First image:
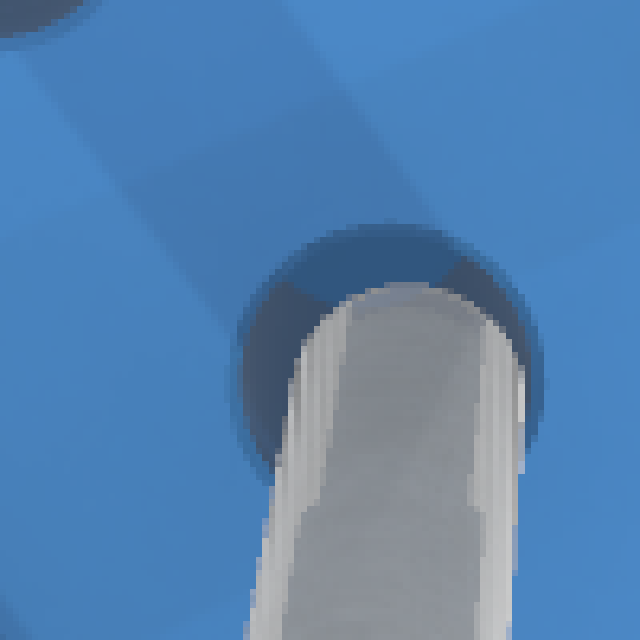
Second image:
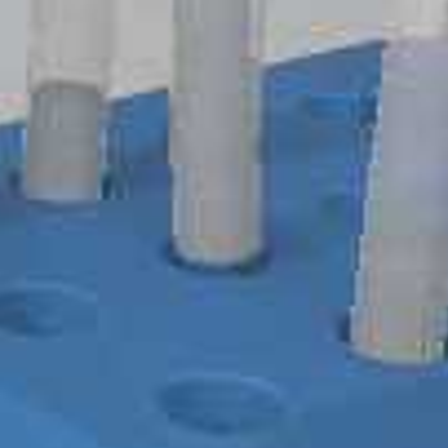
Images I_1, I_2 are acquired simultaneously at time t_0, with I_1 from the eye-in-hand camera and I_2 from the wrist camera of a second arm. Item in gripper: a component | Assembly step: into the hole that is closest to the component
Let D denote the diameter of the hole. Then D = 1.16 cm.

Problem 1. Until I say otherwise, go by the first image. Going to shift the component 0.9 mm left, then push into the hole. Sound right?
No. Tilt the component's back end 3.7 deg right and 6.4 deg up in the image, pivoting on its tip. Then make that move, and guide it straight in.
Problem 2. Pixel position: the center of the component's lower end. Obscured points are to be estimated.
(409,389)
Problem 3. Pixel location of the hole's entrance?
(386,383)
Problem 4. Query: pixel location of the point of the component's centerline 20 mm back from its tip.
(386,569)
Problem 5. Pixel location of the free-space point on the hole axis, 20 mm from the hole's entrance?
(399,501)
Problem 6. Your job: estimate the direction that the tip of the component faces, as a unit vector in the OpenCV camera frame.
[0.07, -0.50, 0.86]
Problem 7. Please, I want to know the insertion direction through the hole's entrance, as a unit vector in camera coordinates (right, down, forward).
[0.00, -0.40, 0.91]
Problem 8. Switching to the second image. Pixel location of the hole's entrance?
(218,253)
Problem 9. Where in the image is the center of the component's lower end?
(218,250)
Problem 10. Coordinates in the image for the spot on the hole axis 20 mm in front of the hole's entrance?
(236,71)
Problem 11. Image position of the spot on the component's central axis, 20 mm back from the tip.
(213,63)
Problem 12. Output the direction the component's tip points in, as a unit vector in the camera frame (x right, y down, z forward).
[0.02, 0.97, 0.25]
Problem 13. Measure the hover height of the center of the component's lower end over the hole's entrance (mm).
0.7 mm
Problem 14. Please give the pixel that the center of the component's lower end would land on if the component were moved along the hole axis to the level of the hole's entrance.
(217,256)
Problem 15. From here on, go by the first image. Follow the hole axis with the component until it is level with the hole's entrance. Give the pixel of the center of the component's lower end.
(408,386)
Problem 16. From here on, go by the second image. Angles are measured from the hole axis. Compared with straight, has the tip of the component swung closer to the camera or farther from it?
closer
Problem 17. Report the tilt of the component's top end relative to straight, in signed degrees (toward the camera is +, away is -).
-2.7°
